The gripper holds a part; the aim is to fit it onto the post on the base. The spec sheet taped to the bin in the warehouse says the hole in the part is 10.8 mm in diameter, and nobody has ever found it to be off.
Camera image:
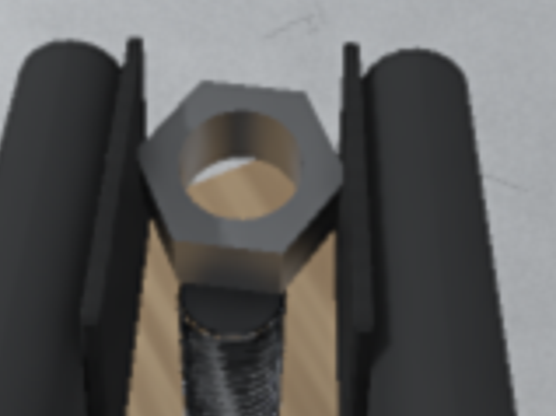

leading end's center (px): (241, 210)
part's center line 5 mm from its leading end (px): (241, 183)
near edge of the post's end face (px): (231, 335)
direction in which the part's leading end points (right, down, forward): [-0.01, 0.48, 0.88]
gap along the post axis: 2.3 mm
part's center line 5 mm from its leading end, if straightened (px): (242, 176)
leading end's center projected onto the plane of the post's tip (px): (241, 224)
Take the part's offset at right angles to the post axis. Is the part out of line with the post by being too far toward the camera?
No
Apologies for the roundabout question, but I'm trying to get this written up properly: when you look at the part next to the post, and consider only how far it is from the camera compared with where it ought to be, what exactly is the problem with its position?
It's too far from the camera
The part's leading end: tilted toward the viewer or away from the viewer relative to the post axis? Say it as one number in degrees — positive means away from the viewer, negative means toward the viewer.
8
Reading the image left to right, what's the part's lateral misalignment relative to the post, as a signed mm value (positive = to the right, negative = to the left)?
+0.9 mm
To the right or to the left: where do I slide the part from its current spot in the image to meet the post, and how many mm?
To the left, 0.9 mm
